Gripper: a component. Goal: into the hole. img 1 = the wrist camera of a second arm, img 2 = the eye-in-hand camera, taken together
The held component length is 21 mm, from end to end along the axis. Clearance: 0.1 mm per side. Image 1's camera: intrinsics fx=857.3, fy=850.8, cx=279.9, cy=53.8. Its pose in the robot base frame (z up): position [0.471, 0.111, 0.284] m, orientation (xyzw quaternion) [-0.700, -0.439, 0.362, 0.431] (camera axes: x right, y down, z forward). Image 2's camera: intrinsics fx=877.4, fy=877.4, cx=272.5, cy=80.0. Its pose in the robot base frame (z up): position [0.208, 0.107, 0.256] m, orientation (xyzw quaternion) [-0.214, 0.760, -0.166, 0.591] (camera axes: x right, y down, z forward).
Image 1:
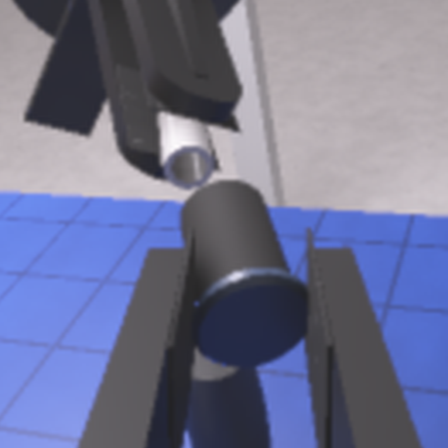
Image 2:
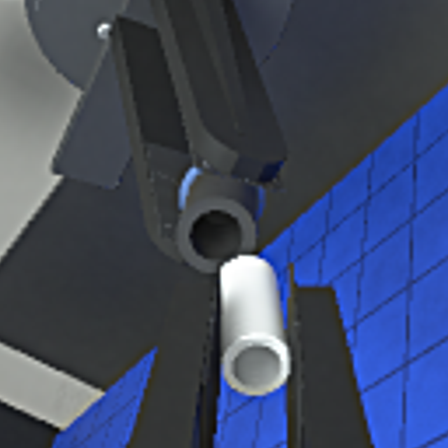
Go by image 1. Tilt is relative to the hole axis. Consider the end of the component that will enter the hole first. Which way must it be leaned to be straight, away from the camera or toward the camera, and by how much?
Away from the camera, 7.6°
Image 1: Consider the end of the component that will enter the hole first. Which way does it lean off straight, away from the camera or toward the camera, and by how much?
Toward the camera, 7.6°
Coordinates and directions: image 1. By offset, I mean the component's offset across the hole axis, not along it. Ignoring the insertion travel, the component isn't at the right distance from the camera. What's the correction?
Bring it closer to the camera.
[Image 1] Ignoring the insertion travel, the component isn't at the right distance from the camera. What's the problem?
It's too far from the camera.
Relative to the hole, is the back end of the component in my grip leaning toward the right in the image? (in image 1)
Yes
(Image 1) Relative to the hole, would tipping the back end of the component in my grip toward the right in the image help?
No
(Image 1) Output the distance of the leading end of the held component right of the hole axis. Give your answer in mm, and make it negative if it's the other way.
-3.4
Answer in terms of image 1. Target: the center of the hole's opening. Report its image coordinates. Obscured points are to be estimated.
(223, 215)
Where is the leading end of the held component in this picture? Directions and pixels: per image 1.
(189, 167)
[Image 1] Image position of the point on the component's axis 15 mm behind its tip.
(183, 130)
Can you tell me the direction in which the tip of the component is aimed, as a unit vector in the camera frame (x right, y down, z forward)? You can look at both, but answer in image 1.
[0.17, 0.36, -0.92]
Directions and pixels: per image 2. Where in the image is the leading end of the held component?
(247, 283)
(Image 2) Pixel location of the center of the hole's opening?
(216, 235)
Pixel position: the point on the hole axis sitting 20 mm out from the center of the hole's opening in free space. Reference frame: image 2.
(209, 280)
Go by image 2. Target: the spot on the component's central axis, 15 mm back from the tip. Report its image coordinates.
(253, 339)
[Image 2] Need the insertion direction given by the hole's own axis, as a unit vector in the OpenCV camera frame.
[-0.01, -0.17, 0.99]
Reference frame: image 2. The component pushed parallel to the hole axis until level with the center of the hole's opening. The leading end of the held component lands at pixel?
(249, 236)
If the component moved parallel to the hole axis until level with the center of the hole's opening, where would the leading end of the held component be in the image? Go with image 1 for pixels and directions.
(208, 243)
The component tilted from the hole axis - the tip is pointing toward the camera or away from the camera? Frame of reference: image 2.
toward
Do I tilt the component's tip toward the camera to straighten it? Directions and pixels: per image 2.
No.
